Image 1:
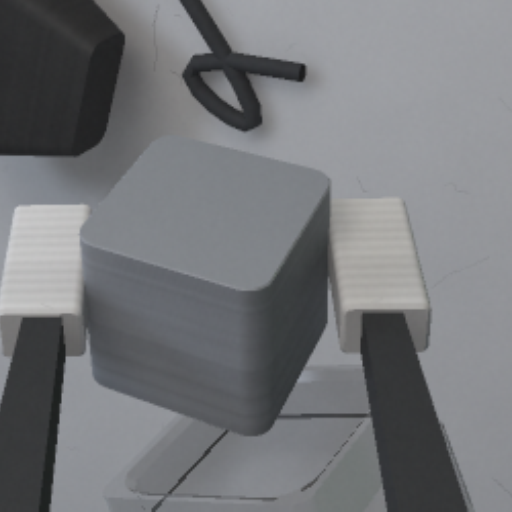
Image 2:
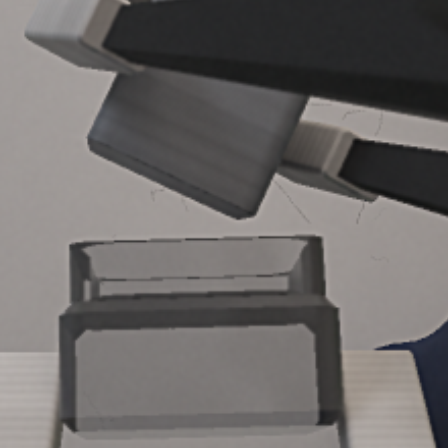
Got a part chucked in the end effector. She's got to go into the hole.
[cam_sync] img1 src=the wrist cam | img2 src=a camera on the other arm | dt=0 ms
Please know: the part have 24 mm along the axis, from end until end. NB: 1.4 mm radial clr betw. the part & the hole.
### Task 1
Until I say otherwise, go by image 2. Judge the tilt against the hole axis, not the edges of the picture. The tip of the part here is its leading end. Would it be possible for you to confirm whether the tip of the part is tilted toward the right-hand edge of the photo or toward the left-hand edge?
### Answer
It is tilted toward the left-hand edge.
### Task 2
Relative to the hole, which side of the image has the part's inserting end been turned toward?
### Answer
Left
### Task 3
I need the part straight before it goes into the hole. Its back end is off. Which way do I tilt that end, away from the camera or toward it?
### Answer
Away from the camera.
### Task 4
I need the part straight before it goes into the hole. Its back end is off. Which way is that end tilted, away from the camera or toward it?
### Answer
Toward the camera.
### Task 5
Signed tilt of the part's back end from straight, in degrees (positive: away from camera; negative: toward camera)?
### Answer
-9°
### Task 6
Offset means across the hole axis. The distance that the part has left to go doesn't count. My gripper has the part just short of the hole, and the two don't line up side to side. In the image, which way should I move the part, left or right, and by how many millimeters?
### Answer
Right, 3.4 mm
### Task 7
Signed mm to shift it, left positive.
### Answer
-3.4 mm
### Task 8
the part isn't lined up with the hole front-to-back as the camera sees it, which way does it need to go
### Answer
forward, toward the camera
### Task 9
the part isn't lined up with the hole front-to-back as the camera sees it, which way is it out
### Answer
back, away from the camera
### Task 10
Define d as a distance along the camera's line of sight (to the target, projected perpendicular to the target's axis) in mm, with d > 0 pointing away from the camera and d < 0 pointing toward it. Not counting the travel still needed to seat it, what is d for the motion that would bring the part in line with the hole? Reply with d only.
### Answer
-0.9
